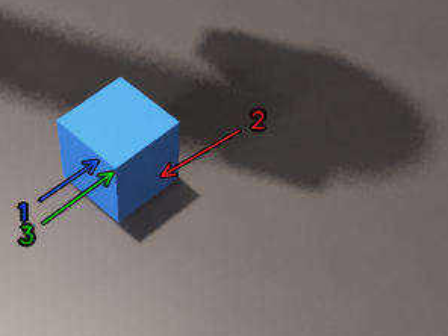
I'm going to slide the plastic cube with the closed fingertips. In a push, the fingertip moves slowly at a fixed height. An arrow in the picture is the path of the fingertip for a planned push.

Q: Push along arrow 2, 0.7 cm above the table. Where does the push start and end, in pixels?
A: From [239, 130] to [162, 175]

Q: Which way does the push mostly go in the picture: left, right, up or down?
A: left

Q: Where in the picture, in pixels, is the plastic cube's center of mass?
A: [119, 149]

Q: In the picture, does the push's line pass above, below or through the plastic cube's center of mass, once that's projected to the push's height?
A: Below it

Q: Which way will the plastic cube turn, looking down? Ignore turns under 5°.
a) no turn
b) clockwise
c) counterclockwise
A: b
